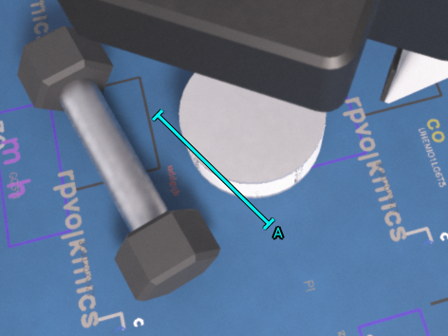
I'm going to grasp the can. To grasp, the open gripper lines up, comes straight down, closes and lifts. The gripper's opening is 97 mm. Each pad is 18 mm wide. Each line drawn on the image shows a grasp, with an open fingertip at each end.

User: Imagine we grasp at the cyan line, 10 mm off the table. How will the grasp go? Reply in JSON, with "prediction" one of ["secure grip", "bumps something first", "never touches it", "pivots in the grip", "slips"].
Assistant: {"prediction": "slips"}
